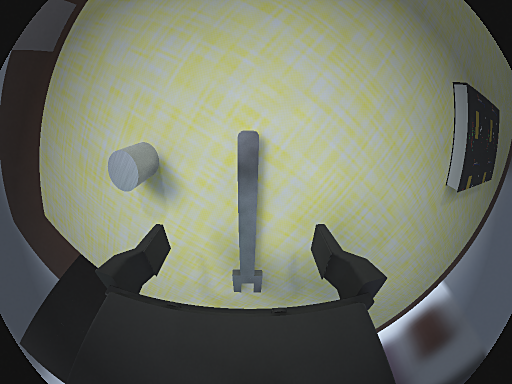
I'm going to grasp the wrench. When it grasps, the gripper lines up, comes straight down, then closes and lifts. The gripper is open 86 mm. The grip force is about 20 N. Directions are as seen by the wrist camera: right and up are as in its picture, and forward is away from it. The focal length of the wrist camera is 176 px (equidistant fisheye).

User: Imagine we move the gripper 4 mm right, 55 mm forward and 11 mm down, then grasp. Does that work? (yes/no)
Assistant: yes

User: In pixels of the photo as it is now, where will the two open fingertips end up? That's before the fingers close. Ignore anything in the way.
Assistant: (201, 234) and (297, 234)

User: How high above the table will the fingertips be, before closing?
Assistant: 5 mm
